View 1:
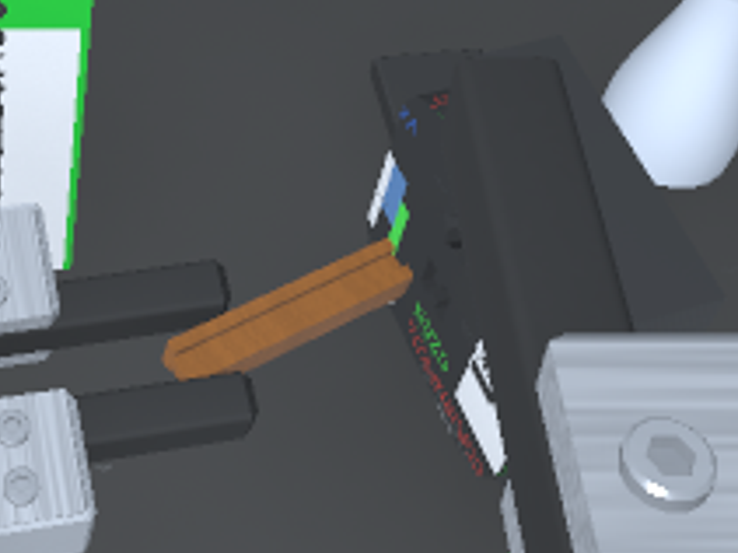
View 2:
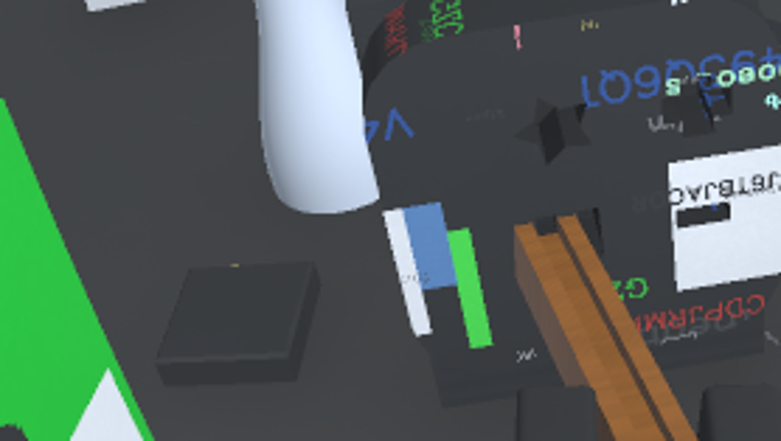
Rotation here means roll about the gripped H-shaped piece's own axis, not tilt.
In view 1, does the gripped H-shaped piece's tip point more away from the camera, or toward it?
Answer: Away
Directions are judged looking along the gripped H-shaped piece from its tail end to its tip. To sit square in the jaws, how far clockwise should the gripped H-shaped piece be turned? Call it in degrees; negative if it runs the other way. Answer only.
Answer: 0
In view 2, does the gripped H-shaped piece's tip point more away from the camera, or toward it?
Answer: Away
